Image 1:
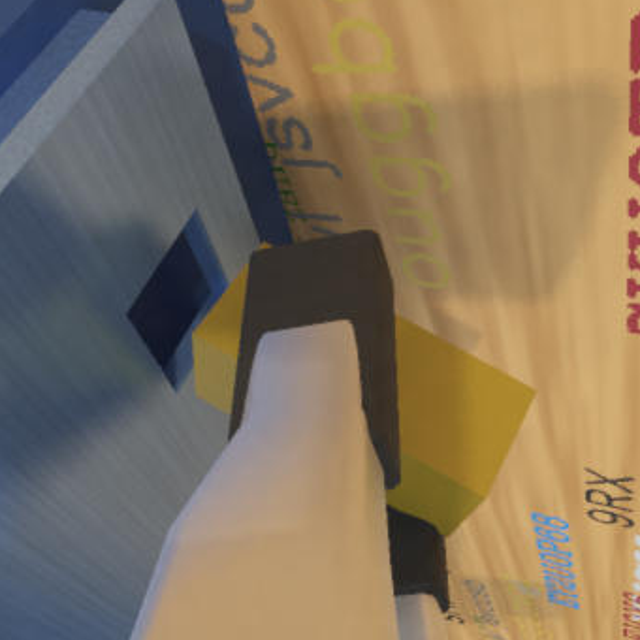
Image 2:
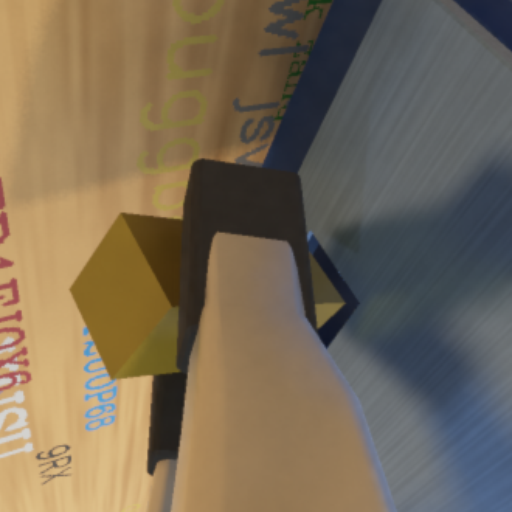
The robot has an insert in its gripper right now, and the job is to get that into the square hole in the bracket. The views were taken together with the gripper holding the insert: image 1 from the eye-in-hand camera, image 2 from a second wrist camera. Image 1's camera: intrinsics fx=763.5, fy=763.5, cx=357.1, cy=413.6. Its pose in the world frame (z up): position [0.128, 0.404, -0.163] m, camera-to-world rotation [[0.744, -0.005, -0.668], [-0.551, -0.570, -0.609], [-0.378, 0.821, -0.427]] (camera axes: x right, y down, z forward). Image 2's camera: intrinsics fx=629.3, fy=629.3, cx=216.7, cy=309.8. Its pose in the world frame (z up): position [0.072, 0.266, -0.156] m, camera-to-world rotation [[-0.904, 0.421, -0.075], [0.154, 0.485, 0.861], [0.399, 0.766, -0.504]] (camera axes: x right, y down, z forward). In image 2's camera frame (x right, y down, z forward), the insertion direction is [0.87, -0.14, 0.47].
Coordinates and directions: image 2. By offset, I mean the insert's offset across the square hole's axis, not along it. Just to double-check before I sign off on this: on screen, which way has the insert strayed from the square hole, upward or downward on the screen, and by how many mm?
Upward, 1 mm
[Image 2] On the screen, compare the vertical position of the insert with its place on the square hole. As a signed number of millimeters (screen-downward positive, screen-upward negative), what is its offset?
-1 mm
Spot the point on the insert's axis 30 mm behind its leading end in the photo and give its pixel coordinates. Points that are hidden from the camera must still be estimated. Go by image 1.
(436, 437)
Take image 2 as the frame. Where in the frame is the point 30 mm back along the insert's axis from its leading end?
(159, 297)
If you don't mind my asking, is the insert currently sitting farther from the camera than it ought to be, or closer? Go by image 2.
closer
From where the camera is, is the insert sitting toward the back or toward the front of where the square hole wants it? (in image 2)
front
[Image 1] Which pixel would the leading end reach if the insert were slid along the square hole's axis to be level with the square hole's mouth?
(189, 311)
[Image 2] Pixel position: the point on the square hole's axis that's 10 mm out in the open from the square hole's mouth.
(267, 305)
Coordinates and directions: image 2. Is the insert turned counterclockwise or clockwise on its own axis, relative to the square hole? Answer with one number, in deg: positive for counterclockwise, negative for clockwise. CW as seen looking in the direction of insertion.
-2
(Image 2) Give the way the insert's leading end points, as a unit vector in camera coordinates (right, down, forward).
[0.70, -0.02, 0.72]
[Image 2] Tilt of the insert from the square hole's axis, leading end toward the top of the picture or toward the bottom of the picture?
down
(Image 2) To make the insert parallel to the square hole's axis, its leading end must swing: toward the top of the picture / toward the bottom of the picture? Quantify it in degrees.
up, 5°
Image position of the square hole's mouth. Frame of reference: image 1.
(186, 304)
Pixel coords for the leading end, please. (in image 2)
(290, 296)
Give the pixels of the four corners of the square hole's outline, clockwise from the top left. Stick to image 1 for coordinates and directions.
(195, 212), (232, 296), (177, 389), (129, 314)
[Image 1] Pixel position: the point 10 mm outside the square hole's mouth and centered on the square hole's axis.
(255, 322)
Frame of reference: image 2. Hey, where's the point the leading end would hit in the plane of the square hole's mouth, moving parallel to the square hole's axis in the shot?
(317, 292)
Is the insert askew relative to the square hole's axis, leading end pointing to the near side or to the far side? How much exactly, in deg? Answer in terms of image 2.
far side, 18°
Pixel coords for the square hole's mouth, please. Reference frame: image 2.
(314, 297)
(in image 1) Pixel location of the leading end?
(228, 321)
